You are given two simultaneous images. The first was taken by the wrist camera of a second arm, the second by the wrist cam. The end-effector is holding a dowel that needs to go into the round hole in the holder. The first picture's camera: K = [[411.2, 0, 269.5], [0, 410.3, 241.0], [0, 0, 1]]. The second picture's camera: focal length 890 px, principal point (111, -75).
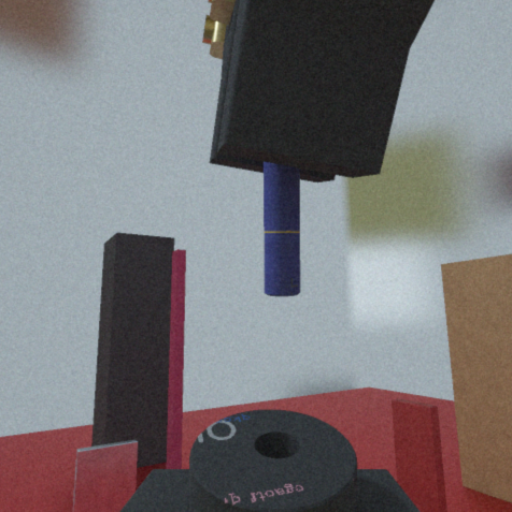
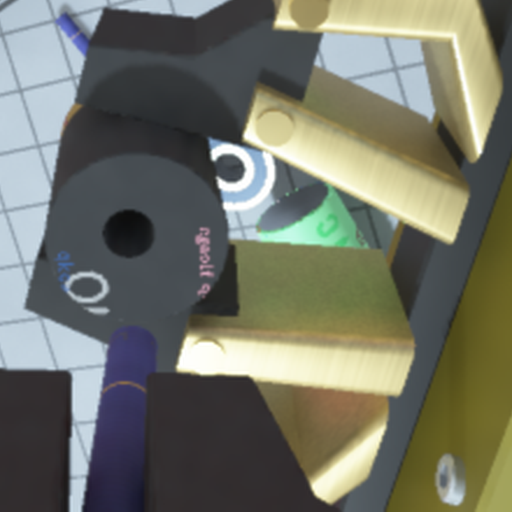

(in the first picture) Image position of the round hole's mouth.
(276, 444)
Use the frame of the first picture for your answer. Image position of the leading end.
(282, 294)
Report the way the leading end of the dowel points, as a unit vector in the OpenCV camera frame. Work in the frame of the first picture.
[0.01, 1.00, 0.01]
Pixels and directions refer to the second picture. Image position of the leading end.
(133, 346)
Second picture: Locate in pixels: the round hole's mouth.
(129, 233)
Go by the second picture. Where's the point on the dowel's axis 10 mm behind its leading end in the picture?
(123, 424)
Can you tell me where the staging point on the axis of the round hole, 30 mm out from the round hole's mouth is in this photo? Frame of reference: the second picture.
(131, 421)
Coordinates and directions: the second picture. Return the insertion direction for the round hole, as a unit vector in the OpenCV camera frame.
[0.01, -0.17, 0.98]
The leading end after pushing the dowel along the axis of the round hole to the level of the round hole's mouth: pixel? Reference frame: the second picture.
(131, 233)
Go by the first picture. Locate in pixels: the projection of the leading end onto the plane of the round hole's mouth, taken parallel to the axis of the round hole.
(277, 445)
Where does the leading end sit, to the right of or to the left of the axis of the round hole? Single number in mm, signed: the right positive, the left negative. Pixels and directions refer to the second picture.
0
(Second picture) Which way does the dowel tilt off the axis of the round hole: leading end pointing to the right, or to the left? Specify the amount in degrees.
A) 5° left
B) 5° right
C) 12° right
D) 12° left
B
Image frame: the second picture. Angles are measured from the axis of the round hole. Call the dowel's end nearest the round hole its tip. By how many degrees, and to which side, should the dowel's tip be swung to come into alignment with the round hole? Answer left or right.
5 degrees, left
